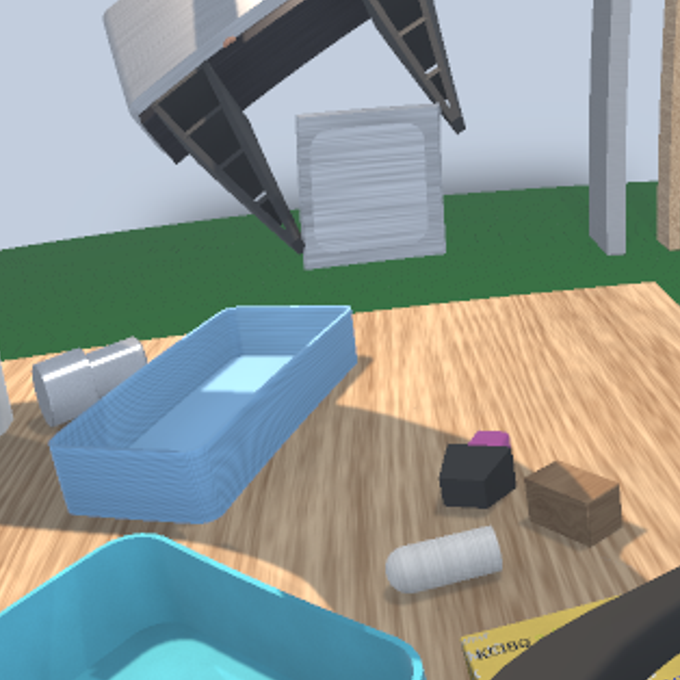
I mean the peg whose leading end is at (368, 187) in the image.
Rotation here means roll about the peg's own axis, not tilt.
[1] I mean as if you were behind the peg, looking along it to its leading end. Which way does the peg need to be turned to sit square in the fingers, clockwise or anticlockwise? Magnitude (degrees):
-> clockwise, 31°
